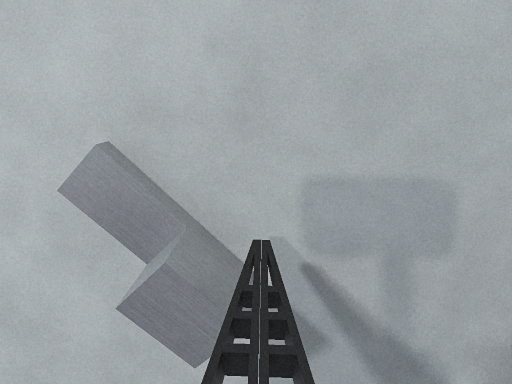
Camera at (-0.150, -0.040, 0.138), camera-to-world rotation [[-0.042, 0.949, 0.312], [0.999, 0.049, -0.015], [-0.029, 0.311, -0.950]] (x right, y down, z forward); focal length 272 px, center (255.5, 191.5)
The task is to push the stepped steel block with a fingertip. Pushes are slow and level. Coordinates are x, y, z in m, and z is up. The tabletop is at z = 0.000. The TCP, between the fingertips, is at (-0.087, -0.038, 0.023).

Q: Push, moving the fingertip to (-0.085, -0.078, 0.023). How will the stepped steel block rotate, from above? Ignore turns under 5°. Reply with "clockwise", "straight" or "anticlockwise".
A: anticlockwise

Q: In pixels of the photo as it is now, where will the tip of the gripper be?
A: (177, 243)

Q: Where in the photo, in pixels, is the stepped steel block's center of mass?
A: (177, 265)

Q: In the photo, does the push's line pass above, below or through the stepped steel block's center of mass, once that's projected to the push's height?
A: Above it
